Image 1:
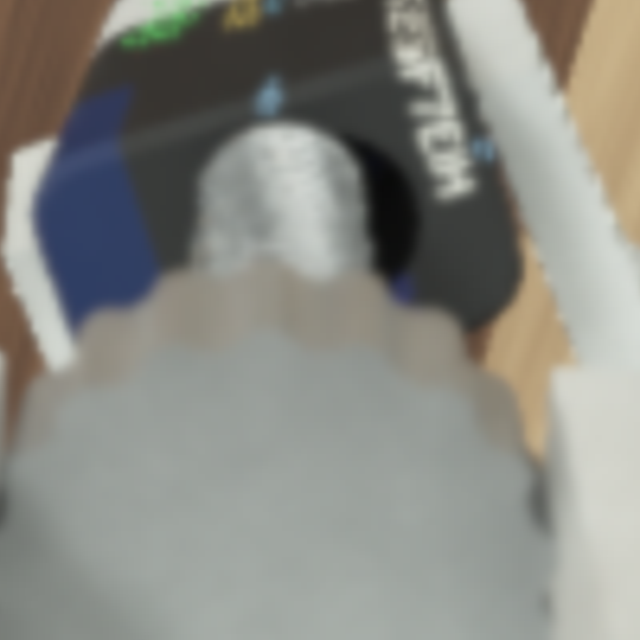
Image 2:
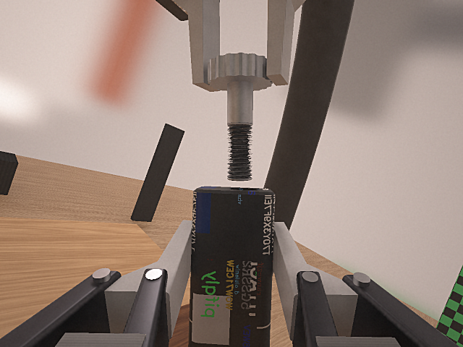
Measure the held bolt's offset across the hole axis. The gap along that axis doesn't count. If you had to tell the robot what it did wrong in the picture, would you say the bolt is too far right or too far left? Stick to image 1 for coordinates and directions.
I'd say it's too far left.
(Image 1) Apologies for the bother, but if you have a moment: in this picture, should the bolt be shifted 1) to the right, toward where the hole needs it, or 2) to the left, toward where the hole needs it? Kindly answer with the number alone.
1
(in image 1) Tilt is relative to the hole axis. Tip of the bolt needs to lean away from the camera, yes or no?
Yes
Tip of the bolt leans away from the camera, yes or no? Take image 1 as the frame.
No
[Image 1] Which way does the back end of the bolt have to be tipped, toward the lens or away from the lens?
Toward the lens
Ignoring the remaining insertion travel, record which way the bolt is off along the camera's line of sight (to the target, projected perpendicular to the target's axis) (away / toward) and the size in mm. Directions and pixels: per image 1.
Toward, 3 mm
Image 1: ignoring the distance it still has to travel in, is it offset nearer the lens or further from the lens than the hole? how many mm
nearer the lens, 3 mm
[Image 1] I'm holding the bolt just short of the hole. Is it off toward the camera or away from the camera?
It's off toward the camera.
